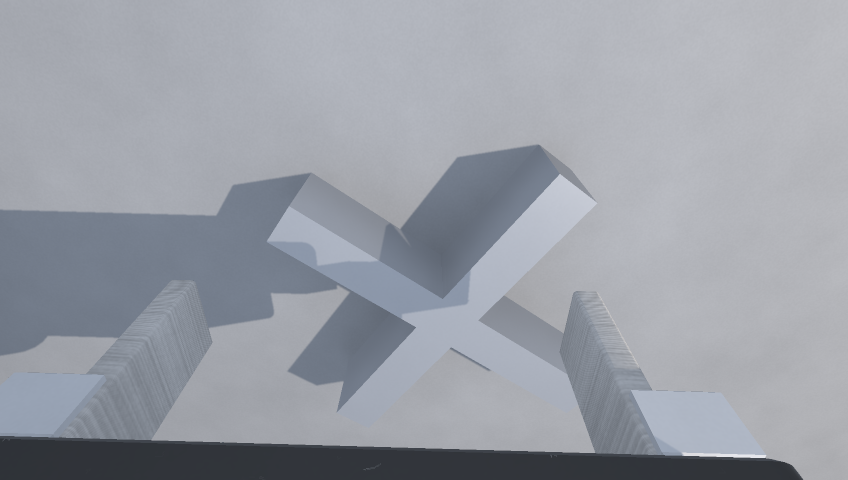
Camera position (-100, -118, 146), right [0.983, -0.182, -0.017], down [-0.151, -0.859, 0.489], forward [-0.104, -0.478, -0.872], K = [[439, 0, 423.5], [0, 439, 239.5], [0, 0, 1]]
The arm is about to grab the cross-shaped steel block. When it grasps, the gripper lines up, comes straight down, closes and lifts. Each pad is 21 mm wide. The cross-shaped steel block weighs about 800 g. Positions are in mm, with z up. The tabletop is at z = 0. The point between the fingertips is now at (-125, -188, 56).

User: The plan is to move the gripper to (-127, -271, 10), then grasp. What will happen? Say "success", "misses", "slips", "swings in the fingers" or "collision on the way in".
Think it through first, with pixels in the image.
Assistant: Open fingertips: (327, 391) and (538, 398)
Their height above the table: 10 mm
Way in: clear.
The fingers overlap it by 18 mm from their tips.
Width at the pads: 17 mm
Once gripped, the pads press on it about 10° from head-on.
Weight: about 800 g
Center of mass: (445, 299), 60 mm horizontally from the middle of where it's gripped
That's more twist than the pads can resist.
Answer: swings in the fingers

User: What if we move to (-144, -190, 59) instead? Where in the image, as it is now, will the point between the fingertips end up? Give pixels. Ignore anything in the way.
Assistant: (315, 339)

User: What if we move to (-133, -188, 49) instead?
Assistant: (360, 304)
